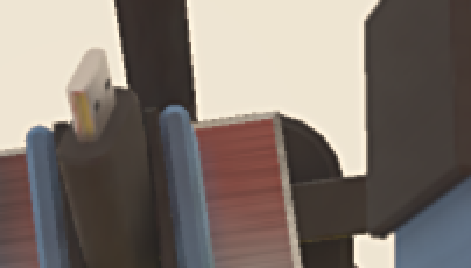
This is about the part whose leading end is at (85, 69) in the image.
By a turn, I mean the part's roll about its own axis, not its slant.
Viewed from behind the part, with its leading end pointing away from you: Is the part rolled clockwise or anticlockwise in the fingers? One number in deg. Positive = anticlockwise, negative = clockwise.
18
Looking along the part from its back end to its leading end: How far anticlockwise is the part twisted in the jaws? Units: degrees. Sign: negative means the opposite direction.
18
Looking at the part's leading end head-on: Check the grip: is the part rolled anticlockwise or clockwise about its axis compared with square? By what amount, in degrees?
18° clockwise
